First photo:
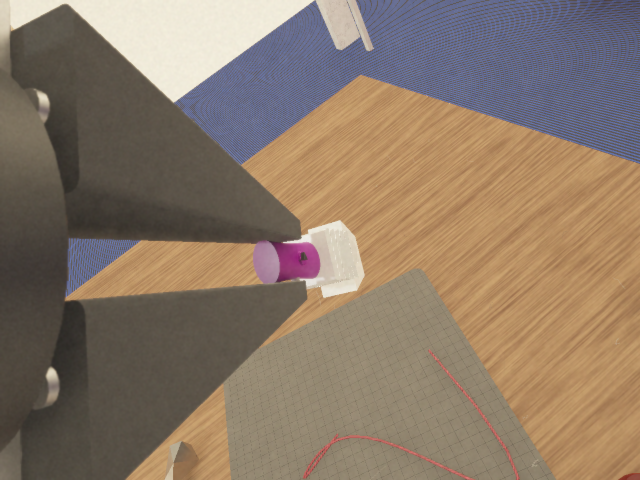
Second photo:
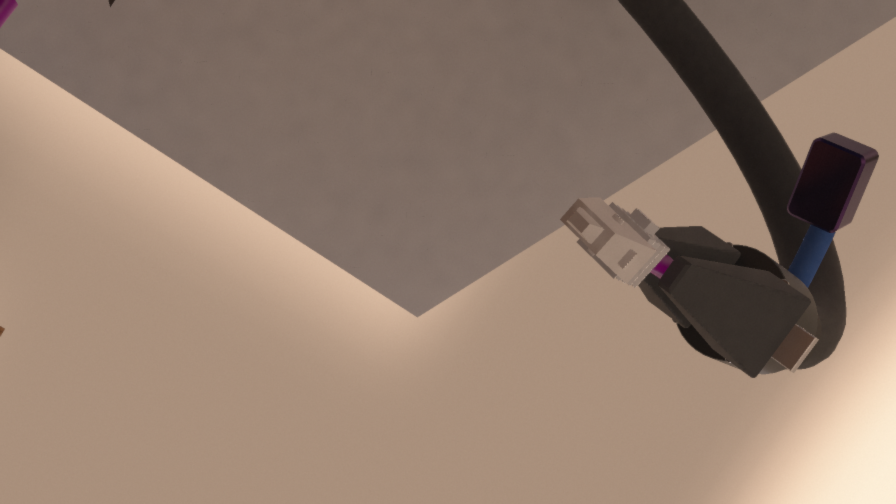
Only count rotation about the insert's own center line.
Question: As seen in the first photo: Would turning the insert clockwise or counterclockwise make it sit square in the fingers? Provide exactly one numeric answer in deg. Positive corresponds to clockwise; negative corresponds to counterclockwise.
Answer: +7.5
